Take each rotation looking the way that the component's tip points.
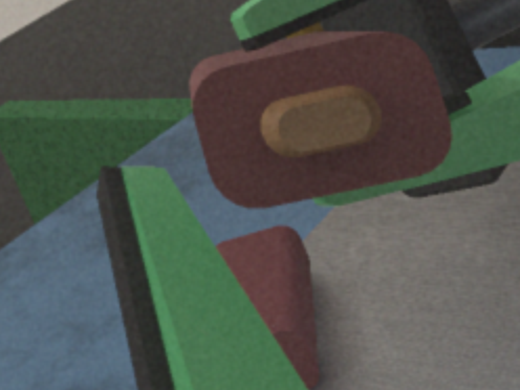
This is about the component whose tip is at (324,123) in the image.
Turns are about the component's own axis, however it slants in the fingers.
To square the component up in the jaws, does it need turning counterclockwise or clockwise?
clockwise
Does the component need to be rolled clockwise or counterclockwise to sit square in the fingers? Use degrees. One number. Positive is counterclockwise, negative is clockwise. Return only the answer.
-8.7
